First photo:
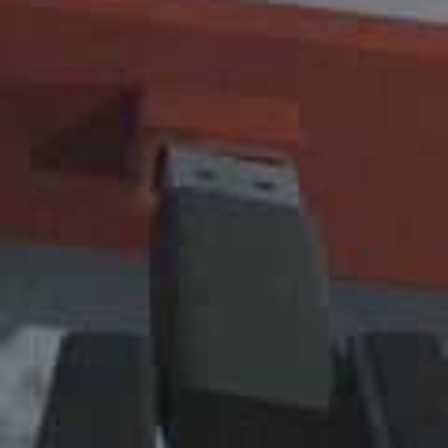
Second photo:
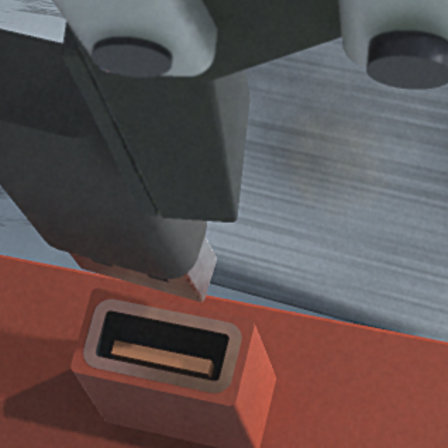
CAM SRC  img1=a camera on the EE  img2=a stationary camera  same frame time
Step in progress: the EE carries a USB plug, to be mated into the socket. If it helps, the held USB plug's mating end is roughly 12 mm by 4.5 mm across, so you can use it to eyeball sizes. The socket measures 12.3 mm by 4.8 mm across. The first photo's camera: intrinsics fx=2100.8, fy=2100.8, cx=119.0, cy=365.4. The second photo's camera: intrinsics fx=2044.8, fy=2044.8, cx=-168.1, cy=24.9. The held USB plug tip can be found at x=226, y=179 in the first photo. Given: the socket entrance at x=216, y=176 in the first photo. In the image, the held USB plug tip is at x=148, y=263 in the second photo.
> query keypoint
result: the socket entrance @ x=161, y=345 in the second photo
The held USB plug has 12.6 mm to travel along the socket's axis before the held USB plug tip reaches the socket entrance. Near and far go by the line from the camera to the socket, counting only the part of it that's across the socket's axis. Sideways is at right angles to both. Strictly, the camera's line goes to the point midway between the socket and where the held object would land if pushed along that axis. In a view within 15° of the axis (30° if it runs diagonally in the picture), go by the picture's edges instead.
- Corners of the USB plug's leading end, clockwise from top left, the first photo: x=167, y=144, x=296, y=168, x=285, y=213, x=157, y=189
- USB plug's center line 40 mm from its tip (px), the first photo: x=249, y=385
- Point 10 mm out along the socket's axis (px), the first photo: x=219, y=207
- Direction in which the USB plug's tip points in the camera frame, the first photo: [0.00, -0.46, 0.89]
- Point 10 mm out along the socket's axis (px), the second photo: x=142, y=309
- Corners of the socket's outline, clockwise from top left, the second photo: x=106, y=309, x=230, y=334, x=218, y=382, x=94, y=355
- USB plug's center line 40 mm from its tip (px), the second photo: x=52, y=118
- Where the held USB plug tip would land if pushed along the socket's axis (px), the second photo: x=171, y=311
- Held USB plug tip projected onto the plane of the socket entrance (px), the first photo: x=222, y=141

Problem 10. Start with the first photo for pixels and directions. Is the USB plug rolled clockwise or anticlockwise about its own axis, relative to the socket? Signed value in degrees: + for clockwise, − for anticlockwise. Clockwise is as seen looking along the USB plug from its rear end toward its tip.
4

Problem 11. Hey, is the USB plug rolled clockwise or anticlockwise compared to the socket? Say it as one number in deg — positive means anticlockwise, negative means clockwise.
-4

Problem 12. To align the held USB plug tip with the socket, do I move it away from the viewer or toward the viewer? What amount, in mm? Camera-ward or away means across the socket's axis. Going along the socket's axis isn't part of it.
Away, 3.5 mm

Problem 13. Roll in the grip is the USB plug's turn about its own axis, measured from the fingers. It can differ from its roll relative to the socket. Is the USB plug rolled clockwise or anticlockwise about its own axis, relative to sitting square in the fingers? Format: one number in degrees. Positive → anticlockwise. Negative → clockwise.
-11

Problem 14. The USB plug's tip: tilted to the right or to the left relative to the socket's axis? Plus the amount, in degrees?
0°

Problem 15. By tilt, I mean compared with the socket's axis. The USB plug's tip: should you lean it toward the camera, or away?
away

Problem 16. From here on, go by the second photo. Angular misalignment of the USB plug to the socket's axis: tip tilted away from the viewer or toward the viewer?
Away

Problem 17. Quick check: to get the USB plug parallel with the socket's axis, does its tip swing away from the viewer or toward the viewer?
Toward
